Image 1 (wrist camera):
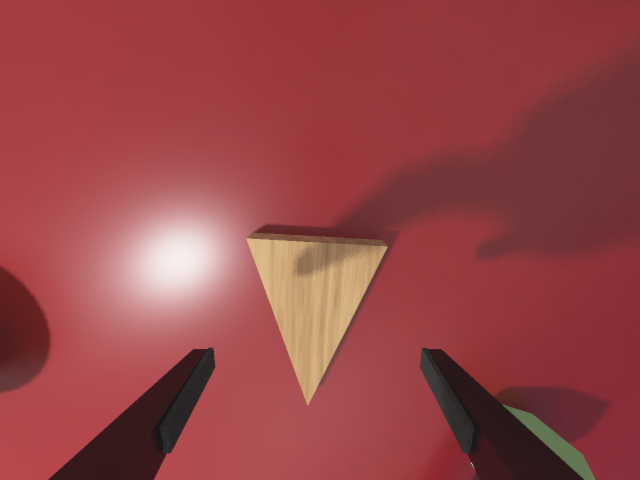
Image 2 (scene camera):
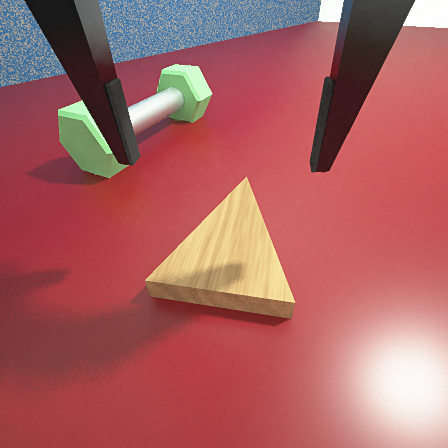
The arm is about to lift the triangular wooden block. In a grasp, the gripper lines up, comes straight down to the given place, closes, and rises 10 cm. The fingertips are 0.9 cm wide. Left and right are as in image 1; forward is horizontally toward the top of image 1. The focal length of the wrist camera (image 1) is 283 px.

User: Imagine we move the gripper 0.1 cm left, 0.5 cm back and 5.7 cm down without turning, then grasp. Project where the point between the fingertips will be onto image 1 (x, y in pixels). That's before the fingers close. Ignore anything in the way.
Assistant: [316, 300]

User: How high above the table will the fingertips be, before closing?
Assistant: 0.7 cm

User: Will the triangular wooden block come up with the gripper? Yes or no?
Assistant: Yes
